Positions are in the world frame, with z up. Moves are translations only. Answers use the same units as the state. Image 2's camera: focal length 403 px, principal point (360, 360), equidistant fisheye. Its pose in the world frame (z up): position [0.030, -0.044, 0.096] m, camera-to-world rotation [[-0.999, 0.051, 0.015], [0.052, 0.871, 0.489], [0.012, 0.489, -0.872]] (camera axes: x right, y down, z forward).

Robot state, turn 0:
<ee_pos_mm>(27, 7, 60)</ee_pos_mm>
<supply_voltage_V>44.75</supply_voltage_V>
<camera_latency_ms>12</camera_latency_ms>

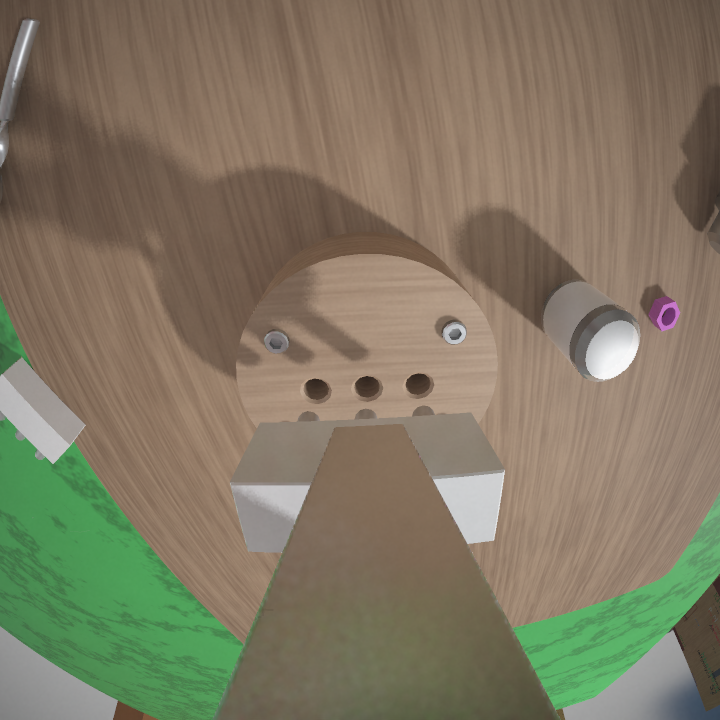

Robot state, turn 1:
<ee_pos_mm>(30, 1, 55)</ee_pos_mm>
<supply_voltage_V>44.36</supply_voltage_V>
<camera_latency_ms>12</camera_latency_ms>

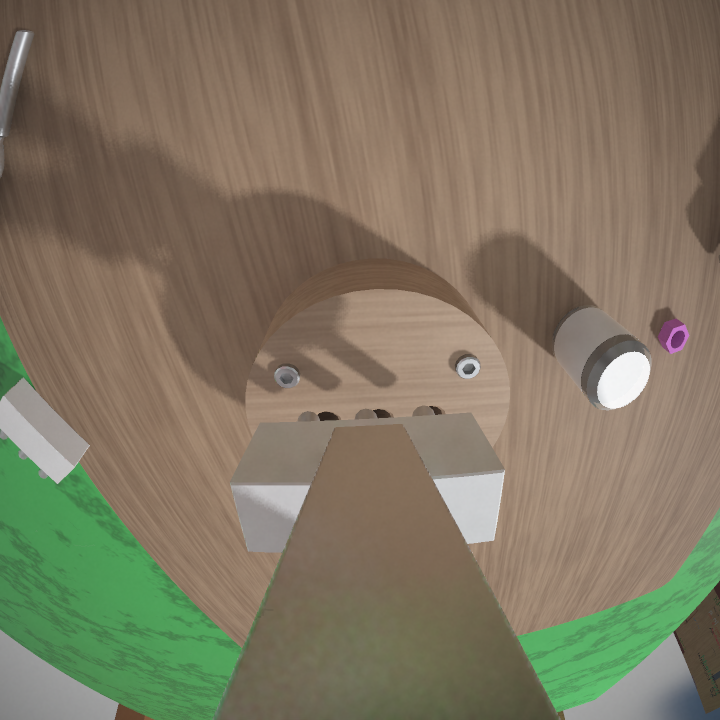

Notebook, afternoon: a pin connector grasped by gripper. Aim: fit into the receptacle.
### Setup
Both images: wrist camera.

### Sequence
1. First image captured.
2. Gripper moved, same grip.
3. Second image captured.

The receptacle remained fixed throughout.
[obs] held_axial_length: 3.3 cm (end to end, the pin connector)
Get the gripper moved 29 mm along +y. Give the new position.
(30, 30, 55)
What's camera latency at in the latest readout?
12 ms
